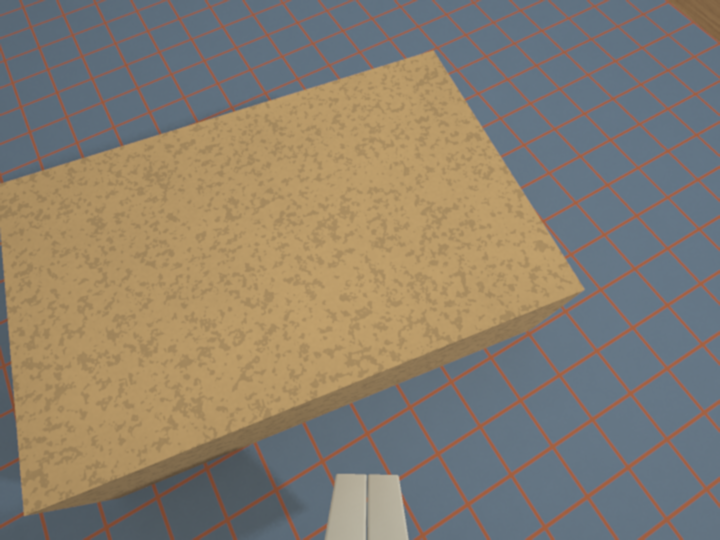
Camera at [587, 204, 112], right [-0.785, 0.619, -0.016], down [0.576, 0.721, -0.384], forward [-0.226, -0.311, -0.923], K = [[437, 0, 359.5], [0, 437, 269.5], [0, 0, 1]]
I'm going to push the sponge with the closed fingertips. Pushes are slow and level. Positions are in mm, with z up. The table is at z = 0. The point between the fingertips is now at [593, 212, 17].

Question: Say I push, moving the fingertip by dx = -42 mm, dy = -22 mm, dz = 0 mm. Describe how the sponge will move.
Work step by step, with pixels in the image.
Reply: The push goes from [366, 503] to [448, 290].
In the image, it goes mostly up.
The center of mass is at [284, 262].
The push's line passes right of the center of mass.
Pushing up, right of the center of mass, turns it counterclockwise.
Answer: It slides, and turns counterclockwise by about 20° (seen from above).

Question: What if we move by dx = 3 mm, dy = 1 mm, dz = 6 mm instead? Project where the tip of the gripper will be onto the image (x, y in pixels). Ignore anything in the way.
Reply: [357, 527]

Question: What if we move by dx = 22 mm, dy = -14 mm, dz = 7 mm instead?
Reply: [219, 522]

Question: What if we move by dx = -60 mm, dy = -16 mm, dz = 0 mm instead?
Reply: [525, 266]
